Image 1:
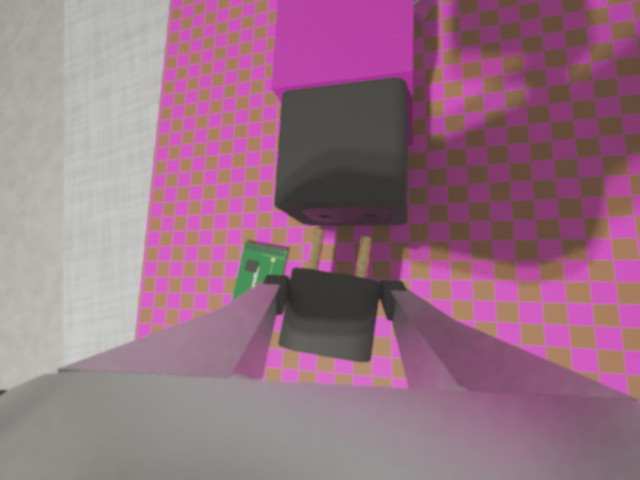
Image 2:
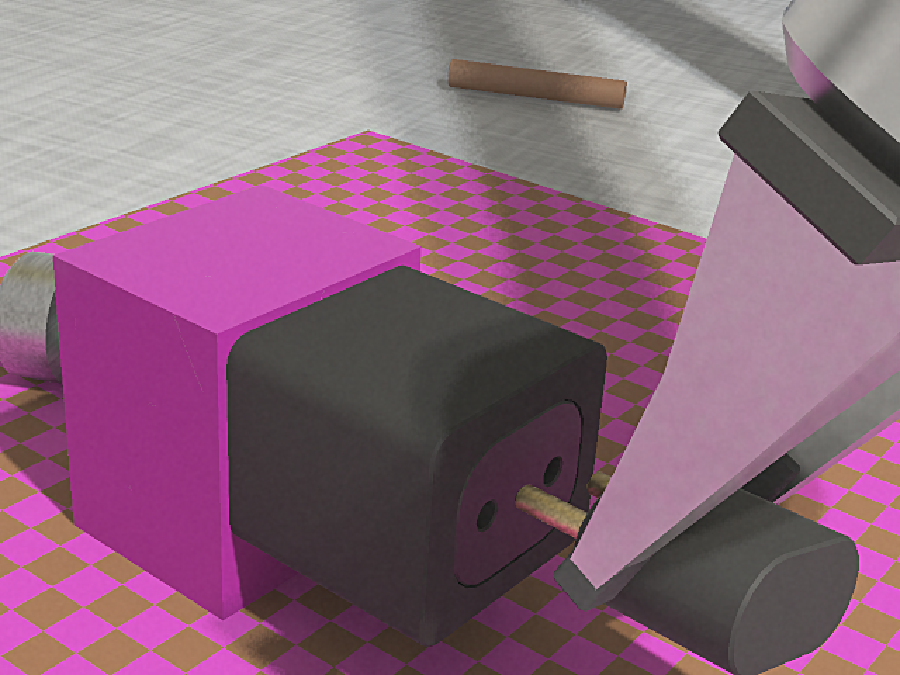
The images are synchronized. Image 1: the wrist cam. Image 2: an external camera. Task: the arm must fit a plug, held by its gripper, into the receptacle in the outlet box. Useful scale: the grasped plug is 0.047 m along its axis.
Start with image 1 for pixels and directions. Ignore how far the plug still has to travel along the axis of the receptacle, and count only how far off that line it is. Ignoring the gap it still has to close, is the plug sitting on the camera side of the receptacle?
Yes

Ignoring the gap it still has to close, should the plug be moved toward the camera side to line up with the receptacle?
No

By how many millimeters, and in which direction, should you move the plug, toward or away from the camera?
4.5 mm away from the camera

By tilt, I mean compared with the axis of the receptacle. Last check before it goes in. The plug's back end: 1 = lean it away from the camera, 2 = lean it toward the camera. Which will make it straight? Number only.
1

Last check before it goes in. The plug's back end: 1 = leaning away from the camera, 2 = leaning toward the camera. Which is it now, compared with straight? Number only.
2

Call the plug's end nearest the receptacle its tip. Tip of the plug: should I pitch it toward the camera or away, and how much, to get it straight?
Toward, 3°

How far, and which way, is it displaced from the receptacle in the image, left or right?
1.3 mm left

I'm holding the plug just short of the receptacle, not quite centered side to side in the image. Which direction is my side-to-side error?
Leftward.

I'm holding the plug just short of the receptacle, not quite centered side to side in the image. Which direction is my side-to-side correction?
Rightward.

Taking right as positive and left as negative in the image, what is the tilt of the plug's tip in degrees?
7°

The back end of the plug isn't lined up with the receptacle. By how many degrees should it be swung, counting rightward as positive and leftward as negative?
+7°
